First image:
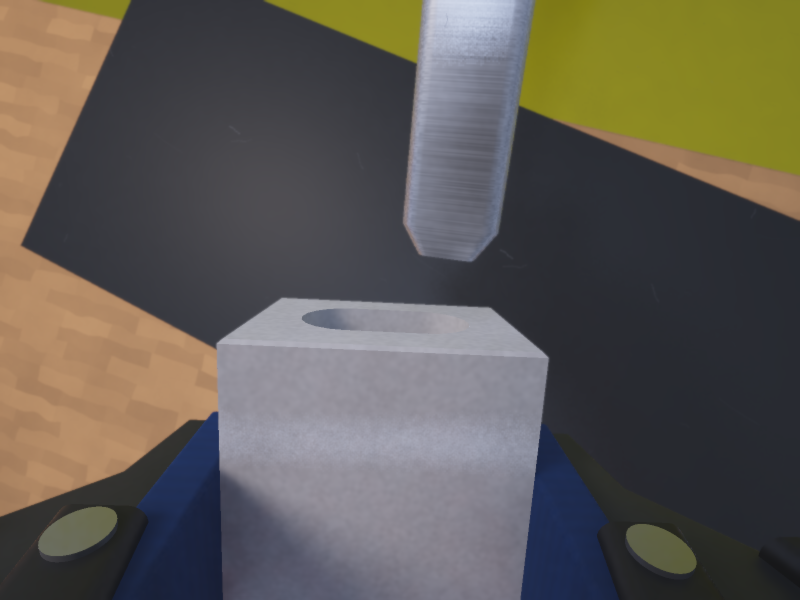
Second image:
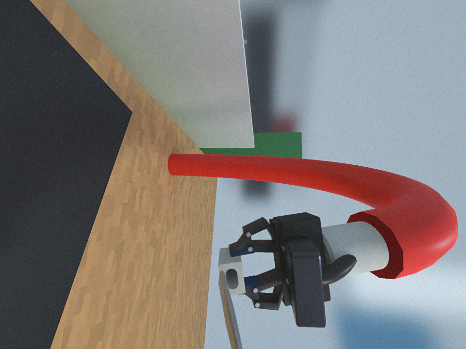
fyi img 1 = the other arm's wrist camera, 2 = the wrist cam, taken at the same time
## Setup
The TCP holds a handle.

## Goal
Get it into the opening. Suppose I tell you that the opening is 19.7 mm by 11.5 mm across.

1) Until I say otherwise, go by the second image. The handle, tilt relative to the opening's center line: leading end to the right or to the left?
Left
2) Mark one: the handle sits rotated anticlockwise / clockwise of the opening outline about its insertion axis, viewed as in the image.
clockwise
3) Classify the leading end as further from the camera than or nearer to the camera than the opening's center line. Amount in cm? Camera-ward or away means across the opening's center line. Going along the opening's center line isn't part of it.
0.67 cm nearer
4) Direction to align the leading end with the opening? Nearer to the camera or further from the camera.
Further
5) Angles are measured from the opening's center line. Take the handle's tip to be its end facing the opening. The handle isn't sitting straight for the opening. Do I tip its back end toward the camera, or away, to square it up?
Away
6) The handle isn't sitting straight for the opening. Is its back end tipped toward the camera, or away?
Toward
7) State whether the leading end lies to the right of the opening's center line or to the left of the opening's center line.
Left
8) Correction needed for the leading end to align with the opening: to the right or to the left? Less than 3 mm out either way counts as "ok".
Right
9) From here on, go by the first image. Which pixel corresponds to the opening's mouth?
(386, 319)
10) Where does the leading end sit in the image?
(446, 256)
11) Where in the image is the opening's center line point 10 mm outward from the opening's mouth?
(390, 234)
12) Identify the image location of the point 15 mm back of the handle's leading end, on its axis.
(460, 141)
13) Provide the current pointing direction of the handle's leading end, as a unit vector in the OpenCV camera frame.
[-0.09, 0.95, 0.31]
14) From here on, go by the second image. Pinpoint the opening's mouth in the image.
(232, 278)
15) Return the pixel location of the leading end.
(221, 276)
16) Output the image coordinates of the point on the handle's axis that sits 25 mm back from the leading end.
(224, 291)
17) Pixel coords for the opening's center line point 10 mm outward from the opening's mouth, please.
(232, 285)
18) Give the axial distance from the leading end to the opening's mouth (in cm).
0.72
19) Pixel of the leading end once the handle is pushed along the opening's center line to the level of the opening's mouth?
(221, 272)
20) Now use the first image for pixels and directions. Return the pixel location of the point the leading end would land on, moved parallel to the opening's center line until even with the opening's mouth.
(442, 307)
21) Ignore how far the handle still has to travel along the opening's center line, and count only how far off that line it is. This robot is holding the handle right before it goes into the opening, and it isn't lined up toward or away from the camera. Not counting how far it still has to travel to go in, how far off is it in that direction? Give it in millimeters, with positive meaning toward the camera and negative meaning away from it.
-10.0 mm
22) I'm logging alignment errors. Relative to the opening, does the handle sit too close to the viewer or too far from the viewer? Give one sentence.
It sits too far from the viewer.
